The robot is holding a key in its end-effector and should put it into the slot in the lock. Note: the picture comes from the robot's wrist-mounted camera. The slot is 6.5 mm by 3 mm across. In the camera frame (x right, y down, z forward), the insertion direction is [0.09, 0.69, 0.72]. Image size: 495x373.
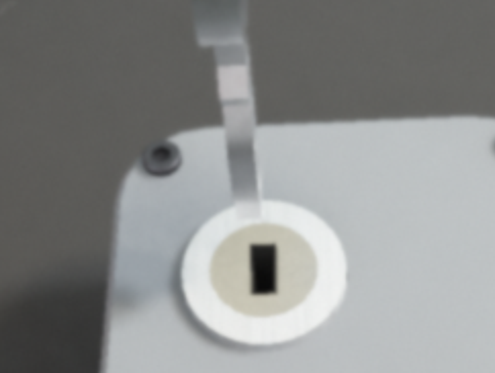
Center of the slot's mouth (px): (263, 269)
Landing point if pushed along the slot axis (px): (258, 278)
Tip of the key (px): (250, 212)
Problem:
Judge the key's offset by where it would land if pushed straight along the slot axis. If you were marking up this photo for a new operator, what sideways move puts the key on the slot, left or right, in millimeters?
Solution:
Right, 0.7 mm
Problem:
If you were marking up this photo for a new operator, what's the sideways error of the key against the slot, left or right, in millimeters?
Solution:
Left, 0.7 mm
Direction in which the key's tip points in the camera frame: [0.09, 0.73, 0.68]
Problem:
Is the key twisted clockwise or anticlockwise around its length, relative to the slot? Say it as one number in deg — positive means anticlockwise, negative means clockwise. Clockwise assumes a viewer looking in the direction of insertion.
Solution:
0
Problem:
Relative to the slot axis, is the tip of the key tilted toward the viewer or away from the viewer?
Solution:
Toward
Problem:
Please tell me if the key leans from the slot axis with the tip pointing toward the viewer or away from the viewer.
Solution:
Toward
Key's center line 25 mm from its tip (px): (229, 35)
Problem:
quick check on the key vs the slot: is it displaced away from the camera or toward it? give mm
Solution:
toward the camera, 1.1 mm
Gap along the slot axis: 12.7 mm
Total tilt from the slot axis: 3 degrees
